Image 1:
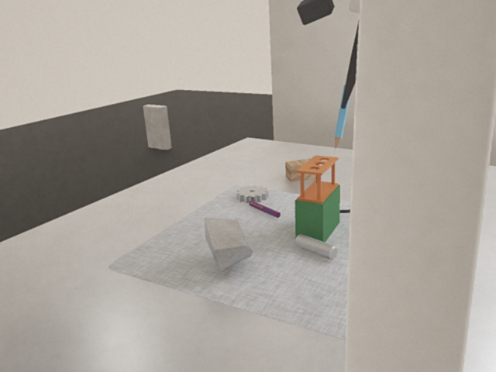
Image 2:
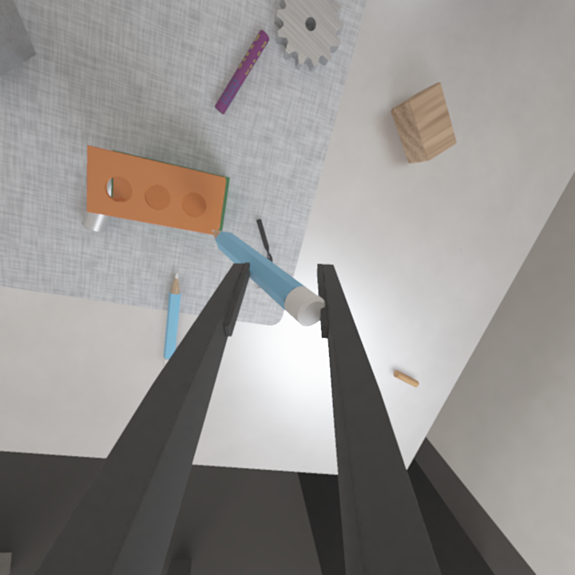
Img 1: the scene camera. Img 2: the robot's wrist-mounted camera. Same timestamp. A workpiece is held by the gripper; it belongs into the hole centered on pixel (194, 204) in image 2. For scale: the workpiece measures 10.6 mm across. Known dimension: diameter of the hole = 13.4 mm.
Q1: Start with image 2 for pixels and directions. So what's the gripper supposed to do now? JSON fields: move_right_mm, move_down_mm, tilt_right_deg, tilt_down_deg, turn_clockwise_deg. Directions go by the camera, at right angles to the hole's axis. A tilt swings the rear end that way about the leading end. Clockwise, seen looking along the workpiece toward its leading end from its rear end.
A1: {"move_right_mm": -9.6, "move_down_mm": -13.8, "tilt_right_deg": -20, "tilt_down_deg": -8, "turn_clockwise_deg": 0}
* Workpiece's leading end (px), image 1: (335, 151)
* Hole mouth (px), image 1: (324, 159)
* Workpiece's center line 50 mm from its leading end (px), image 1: (342, 114)
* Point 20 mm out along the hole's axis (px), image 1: (324, 144)
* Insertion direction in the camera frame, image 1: [0.05, 0.94, 0.34]
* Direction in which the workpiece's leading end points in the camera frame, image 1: [-0.18, 0.98, 0.04]
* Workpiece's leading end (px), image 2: (213, 230)
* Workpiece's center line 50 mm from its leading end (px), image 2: (249, 260)
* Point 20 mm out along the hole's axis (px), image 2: (189, 206)
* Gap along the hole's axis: 8 mm
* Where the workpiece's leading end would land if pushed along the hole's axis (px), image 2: (213, 229)
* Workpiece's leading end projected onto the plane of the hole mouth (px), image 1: (335, 157)
